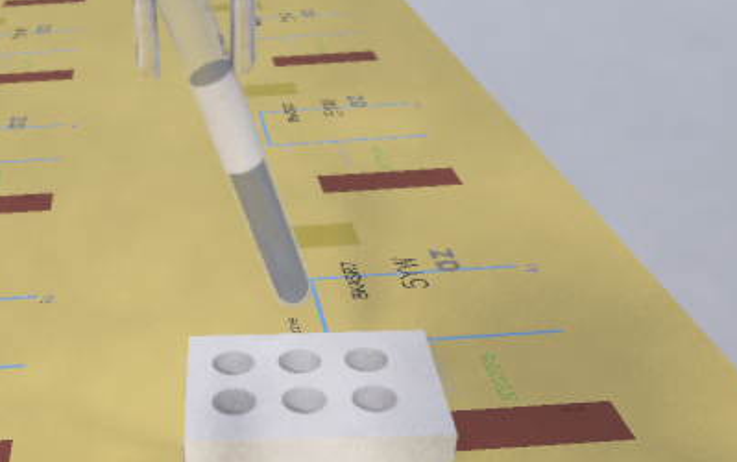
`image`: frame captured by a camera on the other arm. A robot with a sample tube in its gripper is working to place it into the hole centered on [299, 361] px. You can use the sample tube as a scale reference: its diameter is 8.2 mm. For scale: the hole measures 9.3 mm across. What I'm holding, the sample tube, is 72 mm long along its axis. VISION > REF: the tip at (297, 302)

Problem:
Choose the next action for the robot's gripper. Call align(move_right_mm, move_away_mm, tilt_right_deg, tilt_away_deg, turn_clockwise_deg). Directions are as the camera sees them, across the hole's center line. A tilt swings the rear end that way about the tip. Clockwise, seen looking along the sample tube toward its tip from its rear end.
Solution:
align(0.7, -6.1, 17, 11, 0)
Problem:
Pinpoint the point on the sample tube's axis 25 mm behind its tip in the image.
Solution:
(261, 207)
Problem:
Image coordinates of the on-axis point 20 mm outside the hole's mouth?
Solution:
(302, 278)
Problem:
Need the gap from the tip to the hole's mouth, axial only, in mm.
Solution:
11.0
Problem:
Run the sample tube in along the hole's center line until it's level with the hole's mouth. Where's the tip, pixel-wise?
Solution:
(296, 345)
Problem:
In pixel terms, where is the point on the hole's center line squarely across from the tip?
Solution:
(300, 317)
